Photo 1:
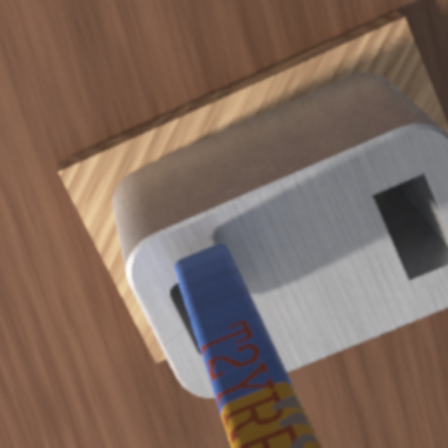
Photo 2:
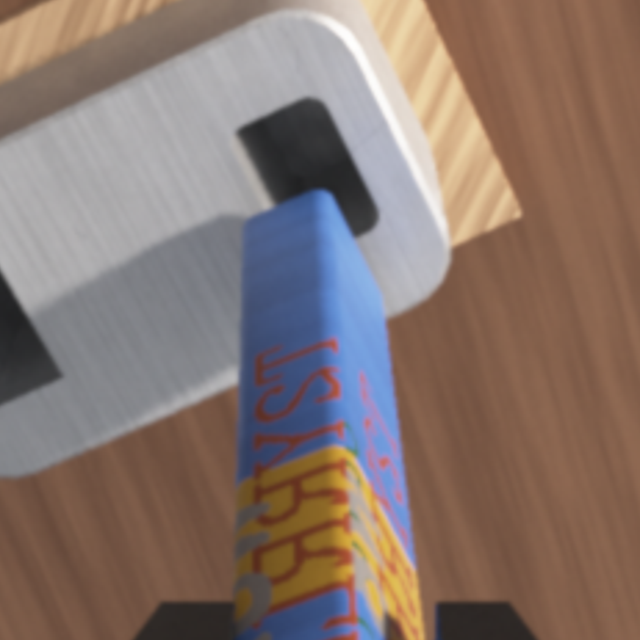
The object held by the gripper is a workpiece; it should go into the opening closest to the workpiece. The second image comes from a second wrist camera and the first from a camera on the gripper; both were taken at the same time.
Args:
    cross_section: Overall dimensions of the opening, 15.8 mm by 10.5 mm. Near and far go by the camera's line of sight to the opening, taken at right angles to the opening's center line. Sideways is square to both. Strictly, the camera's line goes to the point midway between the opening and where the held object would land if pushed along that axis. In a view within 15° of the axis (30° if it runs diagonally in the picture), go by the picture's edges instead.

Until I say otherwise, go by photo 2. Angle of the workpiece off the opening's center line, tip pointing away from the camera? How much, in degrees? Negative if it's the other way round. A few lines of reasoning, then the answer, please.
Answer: If it were straight, the workpiece would be seen about 22° from end-on
It's seen about 27° from end-on
Its rear end leans 27 - 22 = 5° further from the camera, so its tip points nearer to the camera
=> -5
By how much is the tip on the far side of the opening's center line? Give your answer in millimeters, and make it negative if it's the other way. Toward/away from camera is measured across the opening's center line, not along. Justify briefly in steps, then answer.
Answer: Photo 2: tip at (312, 261), opening at (306, 179)
Photo 1: tip at (214, 288), opening at (212, 313)
Let g be the gap along the axis, d the offset away from photo 2's camera, and s the offset to the right in photo 2
s ≈ 0.6 mm
In photo 2 it looks 8.1 mm out along the axis: 0.32 g + 0.95 d - 0.01 s = 8.1
In photo 1 it looks -3.6 mm out along the axis: 0.52 g - 0.8 d - 0.28 s = -3.6
Solving: g = 4.3 mm, d = 7.1 mm
=> 7.1
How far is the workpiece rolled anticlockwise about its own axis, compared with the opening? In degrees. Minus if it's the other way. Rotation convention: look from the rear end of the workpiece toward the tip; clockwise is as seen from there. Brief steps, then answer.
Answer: Across its tip, its midline runs from (277, 275) to (348, 246)
Matched to the opening, that would run from (277, 276) to (348, 245)
So it's rolled about 1° clockwise
=> -1
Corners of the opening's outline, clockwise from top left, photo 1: (165, 287), (222, 263), (258, 338), (202, 360)
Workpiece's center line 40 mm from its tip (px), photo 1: (265, 415)
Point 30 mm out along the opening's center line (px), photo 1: (248, 420)
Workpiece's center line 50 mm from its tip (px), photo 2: (328, 563)
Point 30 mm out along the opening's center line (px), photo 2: (306, 294)
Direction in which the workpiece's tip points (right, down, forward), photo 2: [-0.03, -0.46, 0.89]
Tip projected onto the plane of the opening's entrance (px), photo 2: (312, 245)
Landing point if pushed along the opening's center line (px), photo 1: (210, 275)
